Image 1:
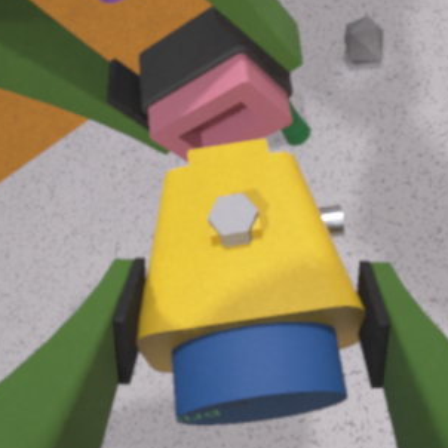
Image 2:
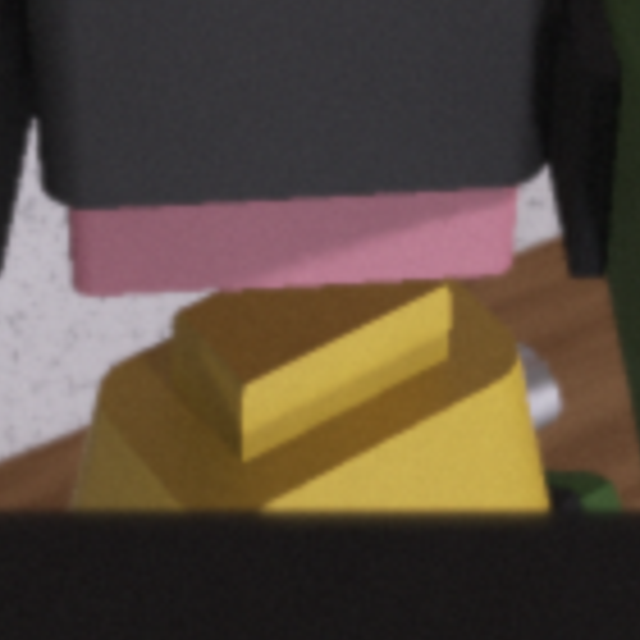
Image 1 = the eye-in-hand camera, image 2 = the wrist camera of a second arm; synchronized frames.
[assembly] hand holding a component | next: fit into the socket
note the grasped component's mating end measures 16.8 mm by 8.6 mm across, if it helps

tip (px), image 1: (229, 155)
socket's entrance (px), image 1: (221, 129)
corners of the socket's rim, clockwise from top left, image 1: (177, 136), (241, 101), (265, 121), (203, 154)
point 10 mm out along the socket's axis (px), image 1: (225, 166)
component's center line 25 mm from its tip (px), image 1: (242, 258)
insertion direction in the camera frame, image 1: [-0.12, -0.89, 0.45]
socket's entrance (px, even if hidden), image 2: (281, 184)
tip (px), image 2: (312, 297)
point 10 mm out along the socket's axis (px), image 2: (280, 298)
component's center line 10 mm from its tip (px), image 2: (309, 404)
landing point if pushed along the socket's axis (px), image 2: (314, 196)
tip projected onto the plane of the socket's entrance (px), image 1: (224, 122)

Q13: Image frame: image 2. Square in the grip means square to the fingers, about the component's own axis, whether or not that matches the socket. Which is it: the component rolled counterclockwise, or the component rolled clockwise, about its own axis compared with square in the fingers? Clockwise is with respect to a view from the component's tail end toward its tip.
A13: counterclockwise

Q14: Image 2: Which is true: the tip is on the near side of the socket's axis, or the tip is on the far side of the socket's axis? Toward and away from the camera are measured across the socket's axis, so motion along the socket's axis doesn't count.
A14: near side

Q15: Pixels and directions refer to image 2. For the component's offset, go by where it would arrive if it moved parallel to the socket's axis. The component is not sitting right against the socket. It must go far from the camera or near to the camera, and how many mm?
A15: Far from the camera, by 1.1 mm.

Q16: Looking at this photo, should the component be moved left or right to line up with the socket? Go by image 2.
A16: It should be moved left.

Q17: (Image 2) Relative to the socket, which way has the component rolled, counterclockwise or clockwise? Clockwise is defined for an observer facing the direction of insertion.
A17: clockwise
